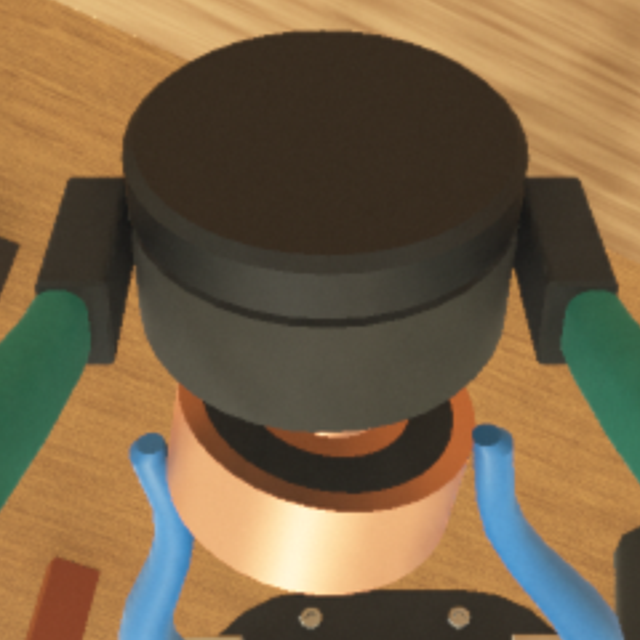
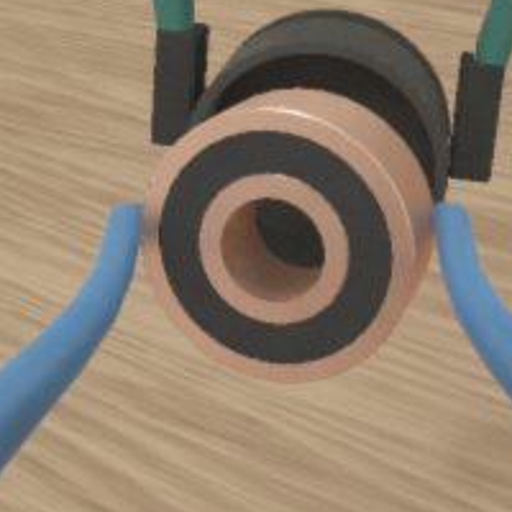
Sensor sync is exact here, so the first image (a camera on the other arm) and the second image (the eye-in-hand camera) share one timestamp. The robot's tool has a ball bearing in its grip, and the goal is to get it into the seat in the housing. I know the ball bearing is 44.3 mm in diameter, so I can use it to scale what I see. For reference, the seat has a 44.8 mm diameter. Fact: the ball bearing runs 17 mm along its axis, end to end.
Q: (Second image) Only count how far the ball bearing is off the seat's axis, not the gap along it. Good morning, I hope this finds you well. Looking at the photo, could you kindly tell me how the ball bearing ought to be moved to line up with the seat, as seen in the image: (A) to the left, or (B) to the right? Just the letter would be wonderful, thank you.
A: A

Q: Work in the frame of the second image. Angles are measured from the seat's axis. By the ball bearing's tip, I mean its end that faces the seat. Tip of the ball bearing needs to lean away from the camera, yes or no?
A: No

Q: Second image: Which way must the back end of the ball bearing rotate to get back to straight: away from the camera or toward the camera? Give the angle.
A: Away from the camera, 3°

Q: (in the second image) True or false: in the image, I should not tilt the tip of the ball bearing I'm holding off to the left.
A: False
